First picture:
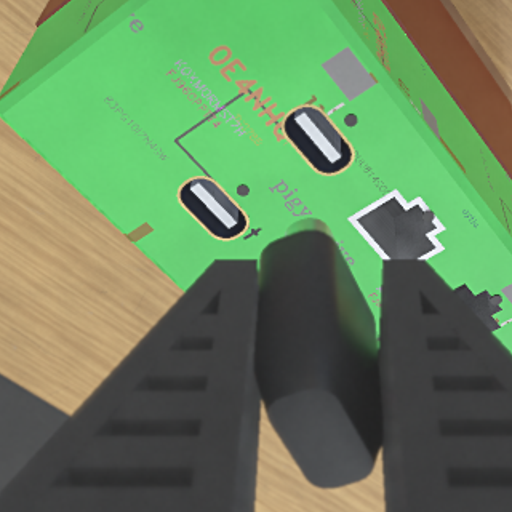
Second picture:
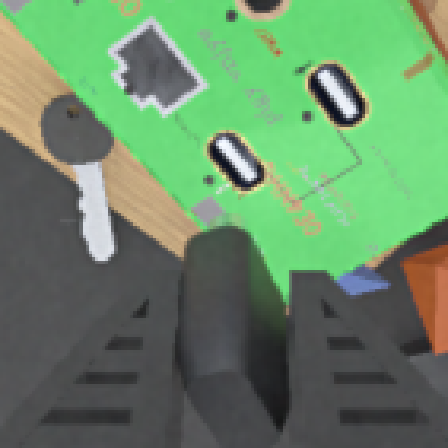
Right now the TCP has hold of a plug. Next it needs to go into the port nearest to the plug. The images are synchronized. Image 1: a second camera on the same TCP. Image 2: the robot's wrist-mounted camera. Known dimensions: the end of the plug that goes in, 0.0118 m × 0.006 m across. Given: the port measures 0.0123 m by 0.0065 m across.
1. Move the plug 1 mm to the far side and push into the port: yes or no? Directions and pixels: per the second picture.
No. Twist the plug 13° counterclockwise, as seen from its rear end. Then make that move, and push it straight in.
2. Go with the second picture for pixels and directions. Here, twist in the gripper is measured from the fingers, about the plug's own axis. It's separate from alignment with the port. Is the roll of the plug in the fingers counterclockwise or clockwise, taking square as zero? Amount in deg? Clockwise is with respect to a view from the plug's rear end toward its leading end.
counterclockwise, 23°
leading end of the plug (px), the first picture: [318, 254]
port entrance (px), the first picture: [318, 140]
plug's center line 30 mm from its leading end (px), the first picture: [321, 418]
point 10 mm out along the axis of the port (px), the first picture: [318, 175]
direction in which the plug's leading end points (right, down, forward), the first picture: [-0.01, -0.59, 0.81]
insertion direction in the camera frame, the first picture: [0.00, -0.61, 0.80]
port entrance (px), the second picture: [236, 162]
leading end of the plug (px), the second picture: [237, 244]
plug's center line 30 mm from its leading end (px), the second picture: [234, 393]
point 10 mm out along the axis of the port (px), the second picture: [237, 192]
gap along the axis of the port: 27 mm
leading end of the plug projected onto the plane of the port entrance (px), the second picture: [236, 154]
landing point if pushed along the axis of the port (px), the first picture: [318, 149]
